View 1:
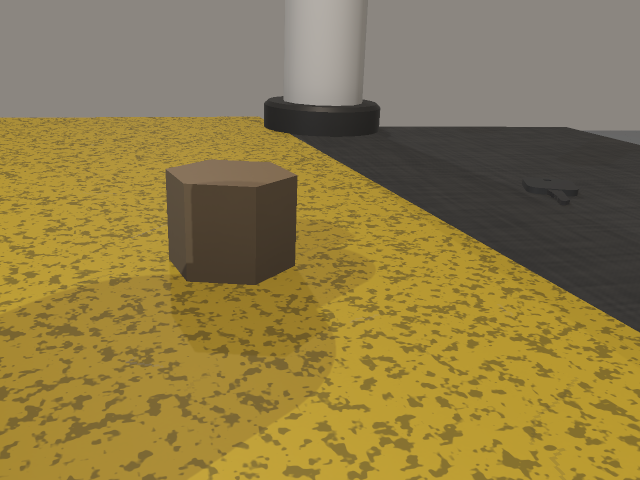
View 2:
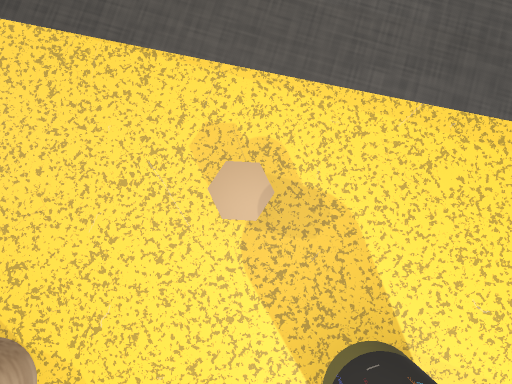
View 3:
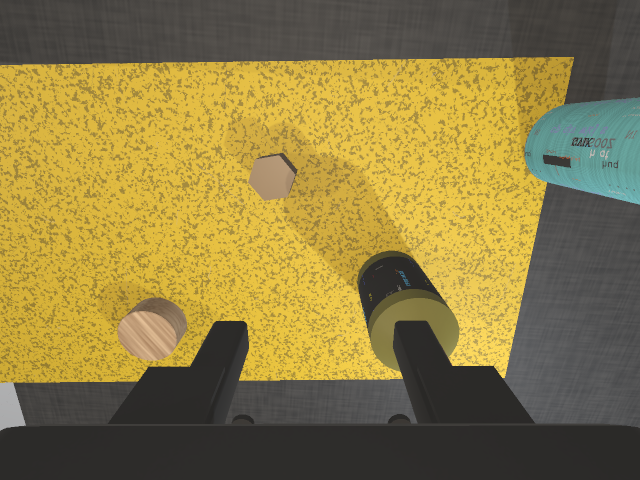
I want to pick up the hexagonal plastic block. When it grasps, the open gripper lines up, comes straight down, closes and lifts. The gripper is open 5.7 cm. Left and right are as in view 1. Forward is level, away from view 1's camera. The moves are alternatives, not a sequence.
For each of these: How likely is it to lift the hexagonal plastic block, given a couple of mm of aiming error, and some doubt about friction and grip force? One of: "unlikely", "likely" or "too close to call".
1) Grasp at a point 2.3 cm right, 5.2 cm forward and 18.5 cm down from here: likely
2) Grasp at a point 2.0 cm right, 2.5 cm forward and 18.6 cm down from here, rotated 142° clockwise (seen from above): unlikely
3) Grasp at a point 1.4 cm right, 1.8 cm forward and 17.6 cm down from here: unlikely
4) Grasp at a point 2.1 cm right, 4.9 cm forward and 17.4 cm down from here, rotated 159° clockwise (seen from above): likely
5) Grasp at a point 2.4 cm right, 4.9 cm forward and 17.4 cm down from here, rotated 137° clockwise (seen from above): likely
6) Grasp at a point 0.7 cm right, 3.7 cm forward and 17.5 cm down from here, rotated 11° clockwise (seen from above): unlikely
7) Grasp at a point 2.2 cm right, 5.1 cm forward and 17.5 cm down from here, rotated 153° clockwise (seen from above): likely
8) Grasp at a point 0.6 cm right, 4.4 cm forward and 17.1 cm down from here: too close to call
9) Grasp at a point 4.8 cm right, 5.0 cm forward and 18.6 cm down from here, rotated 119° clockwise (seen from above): unlikely
